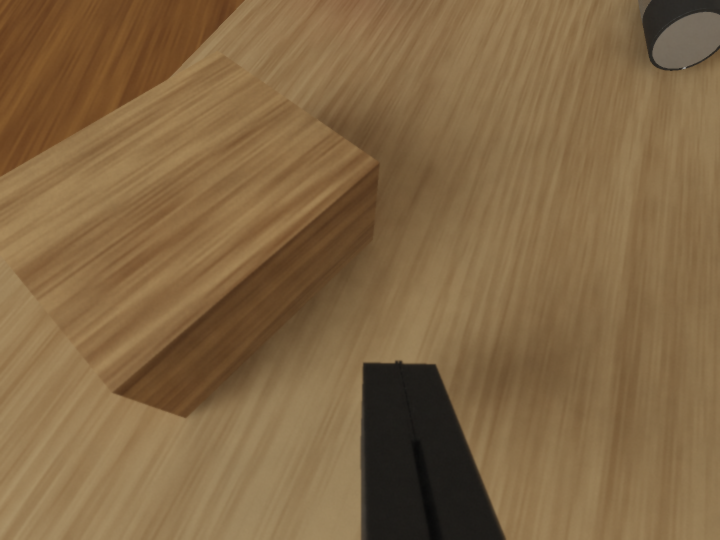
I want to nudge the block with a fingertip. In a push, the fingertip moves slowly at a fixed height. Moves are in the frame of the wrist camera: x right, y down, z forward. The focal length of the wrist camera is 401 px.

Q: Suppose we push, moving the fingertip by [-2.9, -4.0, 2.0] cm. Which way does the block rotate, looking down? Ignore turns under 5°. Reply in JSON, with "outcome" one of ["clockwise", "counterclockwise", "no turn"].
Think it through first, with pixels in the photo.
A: The push goes from [396, 400] to [288, 236].
In the photo, it goes mostly up.
The center of mass is at [202, 224]. Projected to the push's height, it's at [205, 229].
The push's line passes right of the center of mass.
Pushing up, right of the center of mass, turns it counterclockwise.
Answer: {"outcome": "counterclockwise"}

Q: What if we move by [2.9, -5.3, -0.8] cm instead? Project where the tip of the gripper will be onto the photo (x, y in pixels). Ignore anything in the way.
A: [533, 162]
